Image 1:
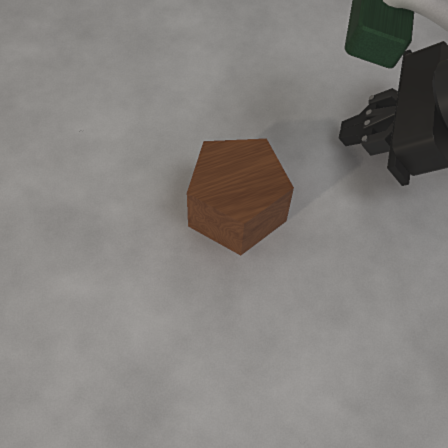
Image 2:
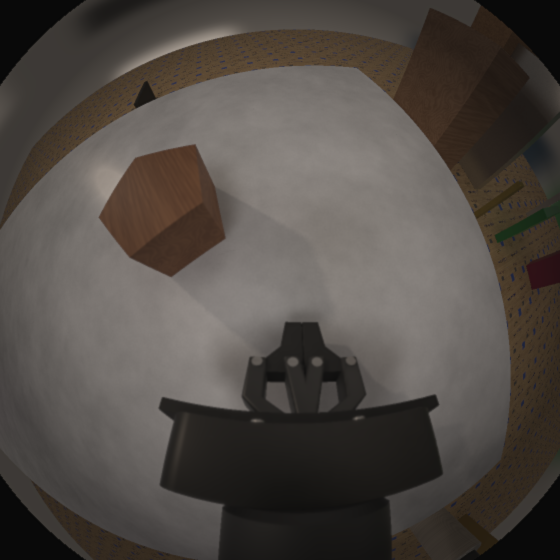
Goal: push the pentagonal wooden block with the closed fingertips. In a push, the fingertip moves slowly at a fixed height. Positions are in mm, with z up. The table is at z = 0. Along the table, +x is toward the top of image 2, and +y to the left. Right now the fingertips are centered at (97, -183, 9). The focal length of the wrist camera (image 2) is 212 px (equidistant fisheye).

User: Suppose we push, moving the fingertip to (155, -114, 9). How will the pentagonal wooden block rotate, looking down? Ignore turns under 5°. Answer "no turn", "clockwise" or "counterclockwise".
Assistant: no turn
